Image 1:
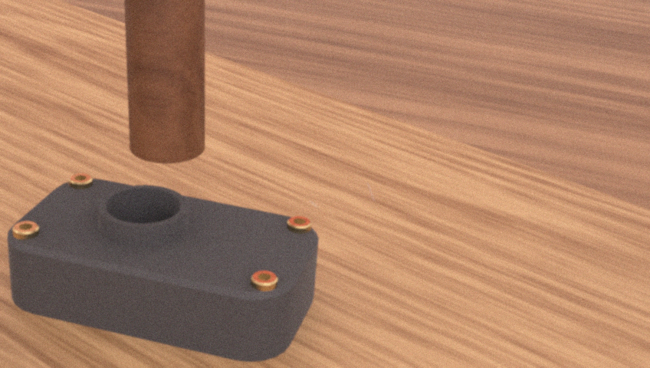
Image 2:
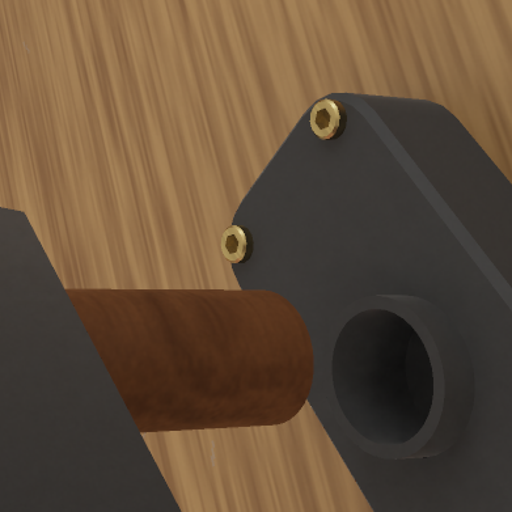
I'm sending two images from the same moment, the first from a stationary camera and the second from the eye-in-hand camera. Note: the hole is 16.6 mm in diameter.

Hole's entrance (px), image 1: (143, 205)
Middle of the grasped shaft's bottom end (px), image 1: (167, 146)
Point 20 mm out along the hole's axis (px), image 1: (143, 123)
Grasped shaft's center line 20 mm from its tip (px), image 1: (165, 60)
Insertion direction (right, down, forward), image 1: [-0.07, 0.89, 0.45]
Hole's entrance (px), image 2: (380, 376)
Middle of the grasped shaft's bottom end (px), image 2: (265, 356)
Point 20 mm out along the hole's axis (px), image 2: (256, 380)
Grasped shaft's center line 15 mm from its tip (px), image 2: (169, 359)
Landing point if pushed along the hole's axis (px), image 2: (351, 354)
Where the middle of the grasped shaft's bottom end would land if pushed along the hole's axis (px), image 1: (167, 205)
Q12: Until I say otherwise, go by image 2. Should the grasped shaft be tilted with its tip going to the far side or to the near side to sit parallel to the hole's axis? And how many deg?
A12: 1 degree to the near side
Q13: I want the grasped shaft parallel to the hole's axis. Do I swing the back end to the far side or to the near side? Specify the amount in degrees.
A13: 1 degree to the far side
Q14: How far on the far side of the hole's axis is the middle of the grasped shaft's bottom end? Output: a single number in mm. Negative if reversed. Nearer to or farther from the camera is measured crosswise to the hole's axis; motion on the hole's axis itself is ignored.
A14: 4.4
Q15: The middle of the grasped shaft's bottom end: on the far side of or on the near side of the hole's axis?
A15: Far side
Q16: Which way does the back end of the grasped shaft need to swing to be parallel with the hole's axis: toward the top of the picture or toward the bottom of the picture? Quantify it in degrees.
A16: 0 degrees
